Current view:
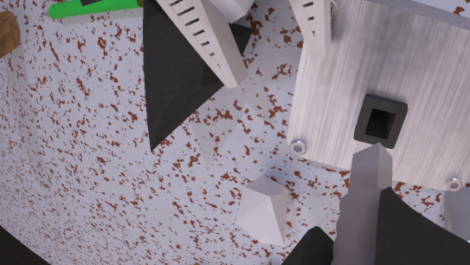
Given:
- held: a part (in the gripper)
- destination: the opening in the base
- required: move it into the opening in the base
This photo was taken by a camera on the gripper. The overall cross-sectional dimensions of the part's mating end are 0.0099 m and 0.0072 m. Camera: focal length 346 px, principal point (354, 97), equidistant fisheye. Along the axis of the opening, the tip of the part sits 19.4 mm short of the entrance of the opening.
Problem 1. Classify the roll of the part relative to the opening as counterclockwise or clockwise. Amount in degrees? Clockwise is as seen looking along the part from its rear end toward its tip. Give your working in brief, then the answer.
Across its tip, its midline runs from (360, 160) to (385, 149)
Matched to the opening, that would run from (368, 164) to (376, 144)
So it's rolled about 41° clockwise
Answer: clockwise, 41°
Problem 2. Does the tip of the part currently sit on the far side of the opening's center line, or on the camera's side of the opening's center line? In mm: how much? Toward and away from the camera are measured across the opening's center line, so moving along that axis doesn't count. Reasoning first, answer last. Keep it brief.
Tip at (372, 155), opening at (380, 124)
Gap along the axis ≈ 19.4 mm
Pushed straight in, it lands at (374, 122)
Its miss has a component of 1.3 px towards the camera
Scale that way ≈ 2.42 px/mm
Offset = 1.3 / 2.42 = 0.5 mm
Answer: camera's side, 0.5 mm
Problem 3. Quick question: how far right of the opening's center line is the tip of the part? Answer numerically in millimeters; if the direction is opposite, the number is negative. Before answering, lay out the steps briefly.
Tip at (372, 155), opening at (380, 124)
Gap along the axis ≈ 19.4 mm
Pushed straight in, it lands at (374, 122)
Its miss has a component of 5.4 px left
Scale that way ≈ 2.81 px/mm
Offset = 5.4 / 2.81 = 1.9 mm
Answer: -1.9
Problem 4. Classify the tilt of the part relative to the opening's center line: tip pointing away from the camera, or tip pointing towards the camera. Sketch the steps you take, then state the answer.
If it were straight, the part would be seen about 36° from end-on
It's seen about 45° from end-on
Its rear end leans 45 - 36 = 9° away from the camera, so its tip points towards the camera
Answer: towards
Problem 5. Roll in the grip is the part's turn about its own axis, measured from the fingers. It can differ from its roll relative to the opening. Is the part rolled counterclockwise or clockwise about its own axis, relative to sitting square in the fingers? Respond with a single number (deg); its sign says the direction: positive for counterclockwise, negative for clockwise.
2
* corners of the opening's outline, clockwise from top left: (372, 107), (396, 114), (387, 139), (364, 134)
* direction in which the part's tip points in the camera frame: [0.09, -0.58, 0.81]
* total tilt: 9°
